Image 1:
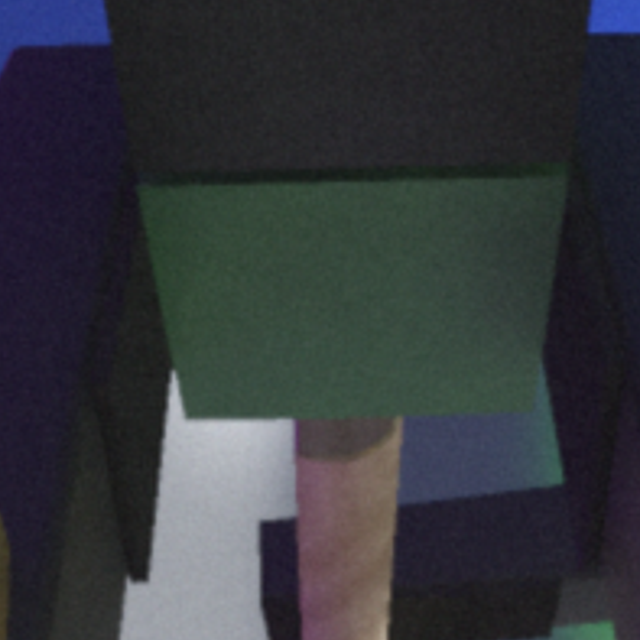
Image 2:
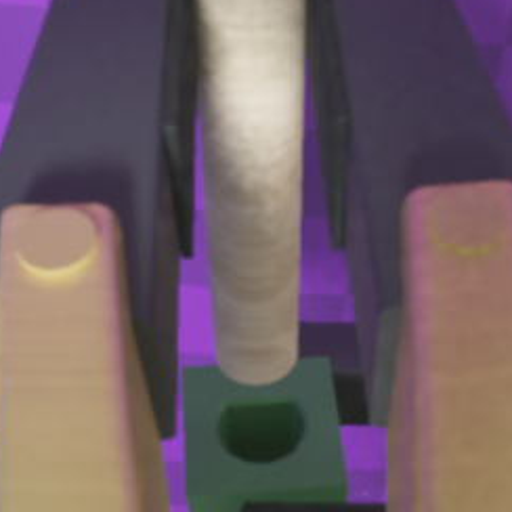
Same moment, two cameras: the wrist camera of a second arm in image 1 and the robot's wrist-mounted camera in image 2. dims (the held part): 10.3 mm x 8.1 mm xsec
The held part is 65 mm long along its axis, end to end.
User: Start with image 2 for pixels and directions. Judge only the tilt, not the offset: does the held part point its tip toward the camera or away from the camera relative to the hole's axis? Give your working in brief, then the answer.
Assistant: Tip at (255, 353)
30 mm back along its center line: (252, 179)
If it were straight, that would be at (246, 185)
The difference has a component of 6.7 px away from the camera
At about 6.72 px/mm, that's 6.7 / 6.72 = 1.0 mm
Its back end leans asin(1.0 / 30) = 2° that way, so its tip points toward the camera
=> toward
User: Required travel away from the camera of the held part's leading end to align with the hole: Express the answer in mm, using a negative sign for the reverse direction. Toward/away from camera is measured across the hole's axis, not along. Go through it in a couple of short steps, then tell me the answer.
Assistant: Image 2: tip at (255, 353), hole at (260, 424)
Image 1: tip at (332, 401), hole at (355, 279)
Let g be the gap along the axis, d the offset away from image 2's camera, and s the offset to the right in image 2
s ≈ 0.0 mm
In image 2 it looks 9.1 mm out along the axis: 0.51 g + 0.86 d = 9.1
In image 1 it looks 8.9 mm out along the axis: 0.61 g + 0.02 d + 0.79 s = 8.9
Solving: g = 14.5 mm, d = 2.0 mm
=> -2.0
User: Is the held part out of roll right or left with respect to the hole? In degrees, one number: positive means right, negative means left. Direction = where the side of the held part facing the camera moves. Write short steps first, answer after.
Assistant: Across its tip, its midline runs from (215, 354) to (296, 351)
Matched to the hole, that would run from (215, 355) to (296, 350)
So it's rolled about 2° left
=> -2
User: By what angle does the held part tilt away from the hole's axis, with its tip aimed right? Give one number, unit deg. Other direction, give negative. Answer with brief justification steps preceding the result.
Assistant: Tip at (255, 353)
30 mm back along its center line: (252, 179)
If it were straight, that would be at (246, 185)
The difference has a component of 6.1 px right
At about 9.67 px/mm, that's 6.1 / 9.67 = 0.6 mm
Its back end leans asin(0.6 / 30) = 1° that way, so its tip points left
=> -1
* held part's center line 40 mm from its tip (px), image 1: (333, 631)
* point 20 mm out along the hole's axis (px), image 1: (359, 439)
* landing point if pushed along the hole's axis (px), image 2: (259, 412)
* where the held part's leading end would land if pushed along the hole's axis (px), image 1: (326, 280)
